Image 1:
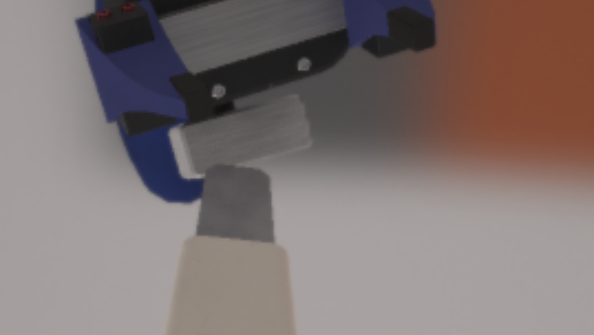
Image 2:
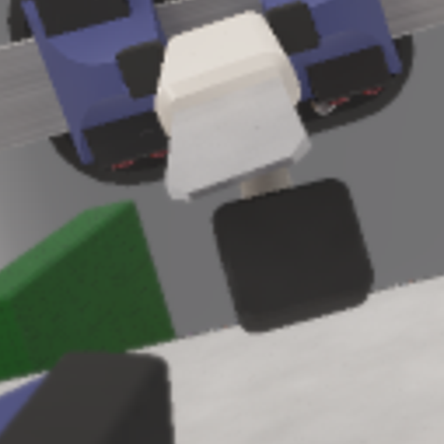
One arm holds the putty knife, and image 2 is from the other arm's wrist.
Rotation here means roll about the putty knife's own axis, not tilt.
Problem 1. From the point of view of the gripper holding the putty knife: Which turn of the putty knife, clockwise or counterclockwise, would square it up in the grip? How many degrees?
3.1 deg counterclockwise

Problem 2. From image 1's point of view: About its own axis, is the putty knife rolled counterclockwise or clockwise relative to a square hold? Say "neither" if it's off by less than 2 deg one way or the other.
Clockwise
